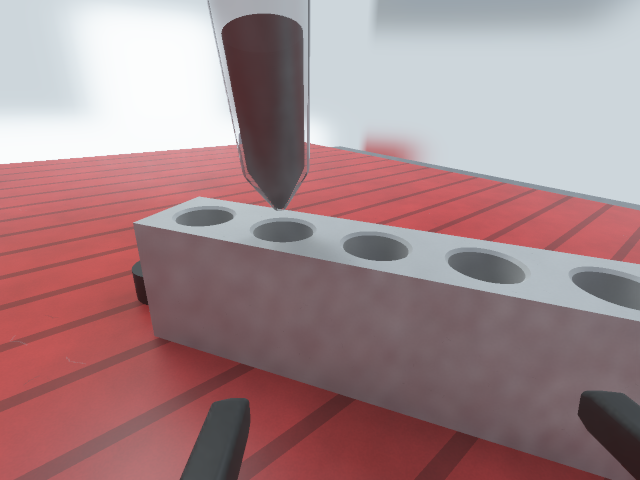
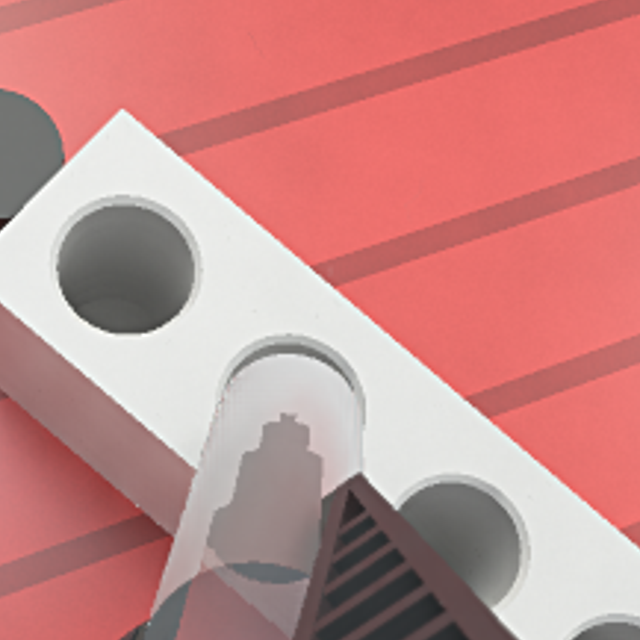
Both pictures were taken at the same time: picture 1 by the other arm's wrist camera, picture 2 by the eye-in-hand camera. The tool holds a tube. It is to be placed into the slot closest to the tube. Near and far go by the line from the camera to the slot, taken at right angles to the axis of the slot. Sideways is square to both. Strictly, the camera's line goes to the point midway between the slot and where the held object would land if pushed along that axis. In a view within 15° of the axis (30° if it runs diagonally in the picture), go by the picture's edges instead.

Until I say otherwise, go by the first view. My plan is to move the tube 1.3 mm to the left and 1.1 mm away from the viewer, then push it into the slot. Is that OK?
No. That move goes the wrong way. Swing the tube's upper end 3° to the right and 31° away from the viewer, pivoting on its leading end. Shift the tube 1.3 mm to the right and 1.1 mm away from the viewer. Then guide it straight in.
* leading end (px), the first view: (279, 205)
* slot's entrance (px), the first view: (283, 228)
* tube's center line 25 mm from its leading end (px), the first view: (275, 158)
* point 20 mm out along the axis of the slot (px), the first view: (282, 182)
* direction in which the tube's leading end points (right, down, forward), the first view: [-0.03, 0.57, 0.82]
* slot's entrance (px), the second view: (291, 407)
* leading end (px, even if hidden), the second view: (292, 395)
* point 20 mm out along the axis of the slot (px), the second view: (310, 376)
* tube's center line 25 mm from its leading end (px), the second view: (287, 431)
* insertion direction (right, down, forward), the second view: [-0.16, 0.21, 0.97]
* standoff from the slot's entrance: 10.8 mm
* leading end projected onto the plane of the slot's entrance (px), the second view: (282, 411)
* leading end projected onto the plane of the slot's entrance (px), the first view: (280, 229)
